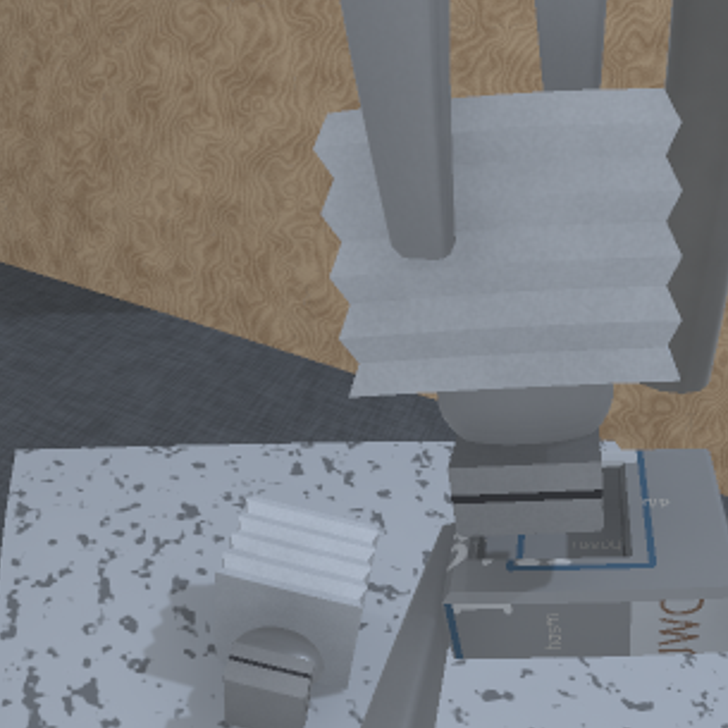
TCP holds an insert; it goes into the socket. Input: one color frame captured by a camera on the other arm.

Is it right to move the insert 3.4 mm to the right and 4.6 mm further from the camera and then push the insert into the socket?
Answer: No. Swing the insert's tail end 7° nearer to the camera, pivoting on its tip. Then make that move, and push it straight in.

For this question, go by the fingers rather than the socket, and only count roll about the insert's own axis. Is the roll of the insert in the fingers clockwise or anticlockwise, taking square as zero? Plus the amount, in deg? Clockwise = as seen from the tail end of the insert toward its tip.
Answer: Anticlockwise, 22°

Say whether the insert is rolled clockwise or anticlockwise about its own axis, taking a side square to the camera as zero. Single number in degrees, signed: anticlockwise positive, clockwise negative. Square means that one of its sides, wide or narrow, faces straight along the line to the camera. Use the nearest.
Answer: -5
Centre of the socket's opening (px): (551, 506)
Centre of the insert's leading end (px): (533, 498)
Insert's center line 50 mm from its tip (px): (512, 227)
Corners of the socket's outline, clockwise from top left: (487, 466), (619, 463), (626, 553), (472, 555)
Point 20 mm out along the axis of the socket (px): (546, 419)
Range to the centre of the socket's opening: 14.6 cm
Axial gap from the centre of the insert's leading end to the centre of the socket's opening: 5.8 mm
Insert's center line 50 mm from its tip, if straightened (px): (514, 236)
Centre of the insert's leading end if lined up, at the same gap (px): (549, 482)
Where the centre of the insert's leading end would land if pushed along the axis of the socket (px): (535, 522)
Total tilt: 7°
